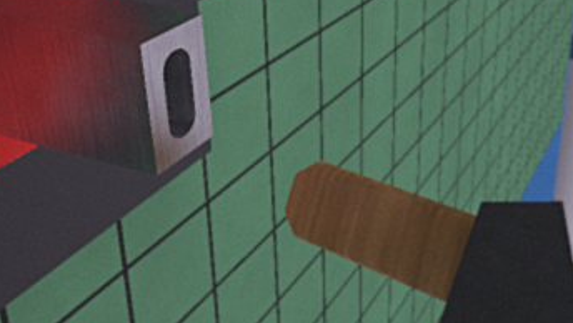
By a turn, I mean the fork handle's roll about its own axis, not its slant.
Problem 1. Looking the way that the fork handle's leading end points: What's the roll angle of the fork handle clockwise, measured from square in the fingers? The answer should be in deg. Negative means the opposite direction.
31.1
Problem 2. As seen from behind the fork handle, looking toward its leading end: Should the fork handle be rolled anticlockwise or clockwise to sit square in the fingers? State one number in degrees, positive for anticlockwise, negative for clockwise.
31.1
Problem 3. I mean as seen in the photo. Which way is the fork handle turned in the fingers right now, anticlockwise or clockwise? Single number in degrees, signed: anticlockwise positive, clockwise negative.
-31.1
